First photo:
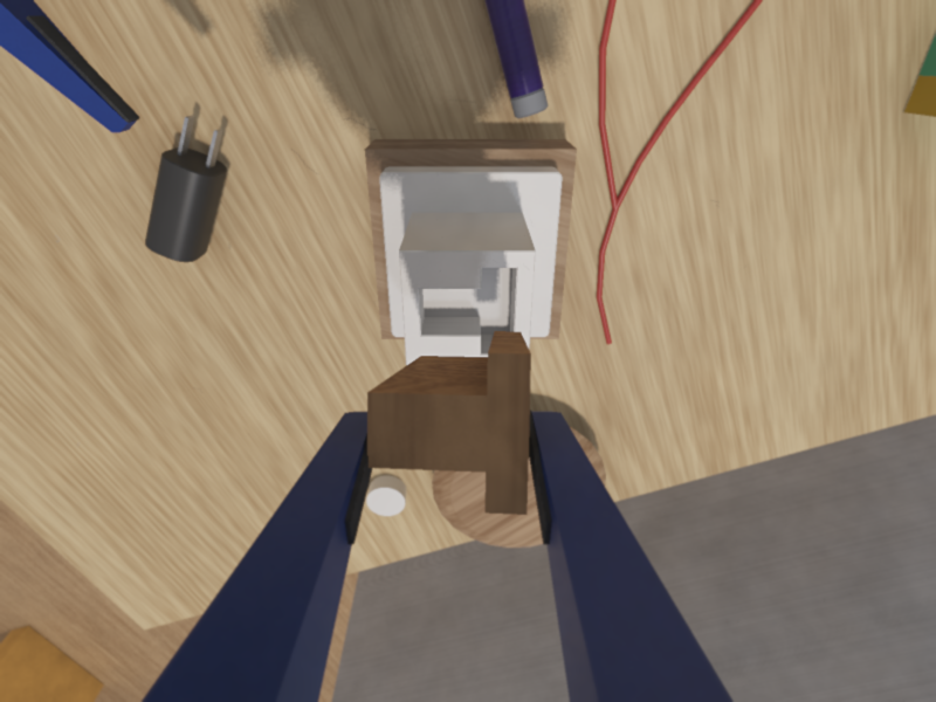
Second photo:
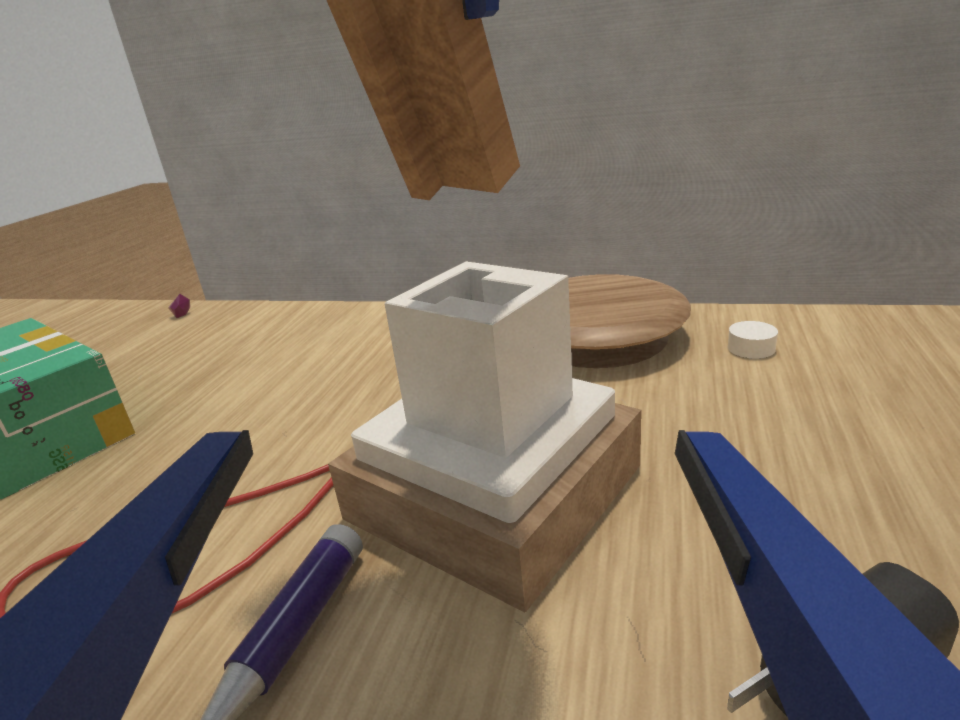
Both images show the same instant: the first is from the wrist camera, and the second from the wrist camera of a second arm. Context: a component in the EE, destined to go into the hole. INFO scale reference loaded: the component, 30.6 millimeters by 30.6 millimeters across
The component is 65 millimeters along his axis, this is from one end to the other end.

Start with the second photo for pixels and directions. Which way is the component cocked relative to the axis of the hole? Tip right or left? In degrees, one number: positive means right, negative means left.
+11

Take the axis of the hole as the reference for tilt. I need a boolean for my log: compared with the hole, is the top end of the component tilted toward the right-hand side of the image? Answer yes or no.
no

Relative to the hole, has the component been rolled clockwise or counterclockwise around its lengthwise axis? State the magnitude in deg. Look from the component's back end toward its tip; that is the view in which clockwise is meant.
0°

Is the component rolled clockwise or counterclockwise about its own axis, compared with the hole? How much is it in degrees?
0°

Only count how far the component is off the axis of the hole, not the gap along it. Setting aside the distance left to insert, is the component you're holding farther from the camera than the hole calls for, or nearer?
Farther

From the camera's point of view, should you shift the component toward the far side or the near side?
The near side

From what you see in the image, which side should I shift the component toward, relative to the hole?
The left

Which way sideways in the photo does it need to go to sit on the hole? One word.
left

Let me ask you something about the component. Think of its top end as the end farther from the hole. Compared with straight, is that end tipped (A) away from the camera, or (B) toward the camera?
B

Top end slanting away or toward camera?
toward
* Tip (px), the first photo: (469, 380)
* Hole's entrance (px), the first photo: (467, 313)
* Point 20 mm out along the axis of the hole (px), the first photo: (467, 338)
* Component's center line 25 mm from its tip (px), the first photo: (463, 394)
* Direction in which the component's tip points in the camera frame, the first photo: [0.07, -0.10, 0.99]
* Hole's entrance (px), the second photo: (477, 288)
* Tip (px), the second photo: (471, 175)
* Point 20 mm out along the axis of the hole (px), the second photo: (471, 233)
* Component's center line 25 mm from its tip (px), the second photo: (448, 106)
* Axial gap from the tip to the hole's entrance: 39 mm
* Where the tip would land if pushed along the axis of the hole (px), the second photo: (482, 283)
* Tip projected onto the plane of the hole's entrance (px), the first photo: (469, 324)
